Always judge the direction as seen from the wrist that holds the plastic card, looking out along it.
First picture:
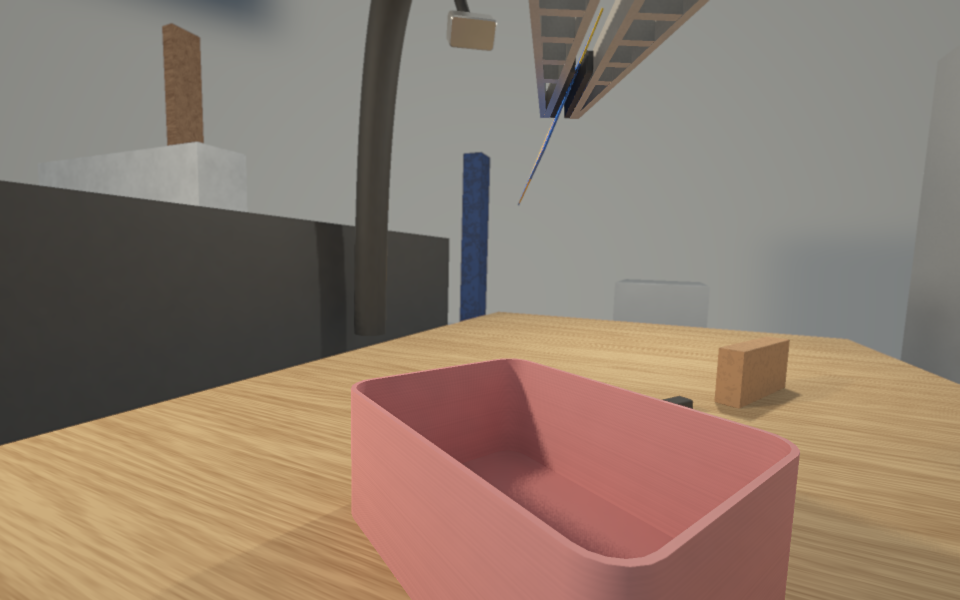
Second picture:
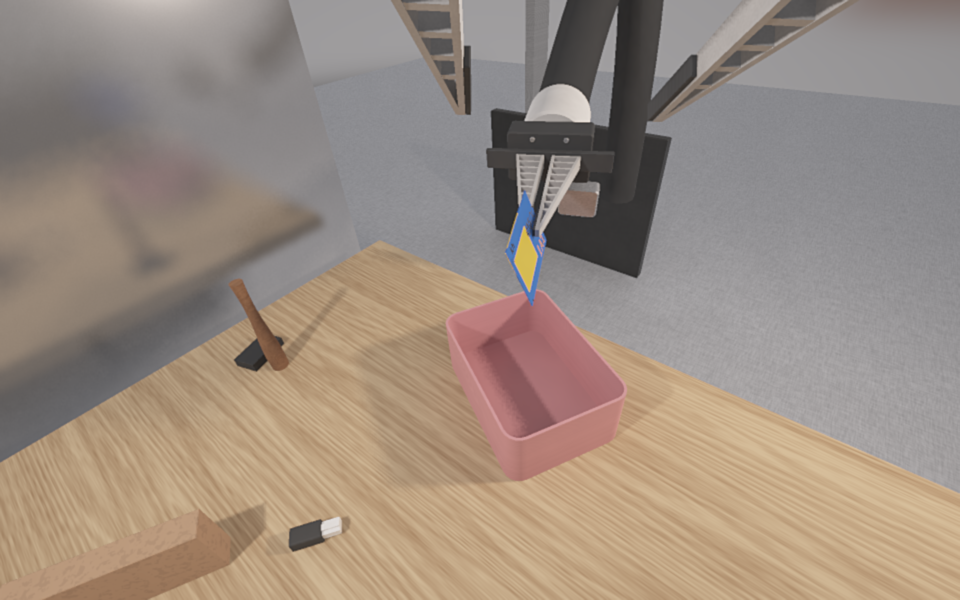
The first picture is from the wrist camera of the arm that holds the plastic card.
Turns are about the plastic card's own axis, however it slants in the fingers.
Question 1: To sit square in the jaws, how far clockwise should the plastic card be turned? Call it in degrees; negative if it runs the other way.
-21
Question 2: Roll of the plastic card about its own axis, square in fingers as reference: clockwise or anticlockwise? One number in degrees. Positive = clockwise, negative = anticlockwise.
21
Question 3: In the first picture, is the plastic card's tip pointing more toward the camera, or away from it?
Away
